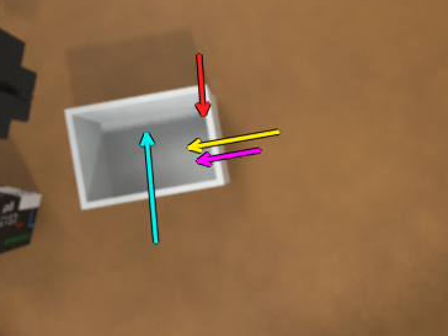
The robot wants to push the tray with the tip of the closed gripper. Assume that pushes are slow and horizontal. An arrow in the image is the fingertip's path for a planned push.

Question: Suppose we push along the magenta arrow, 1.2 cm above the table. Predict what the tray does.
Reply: It slides, and turns clockwise by about 20° (seen from above).

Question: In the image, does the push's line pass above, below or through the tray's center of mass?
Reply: Below it

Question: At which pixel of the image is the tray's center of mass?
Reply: (156, 149)

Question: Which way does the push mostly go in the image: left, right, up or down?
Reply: left

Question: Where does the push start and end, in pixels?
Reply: From (258, 150) to (198, 161)
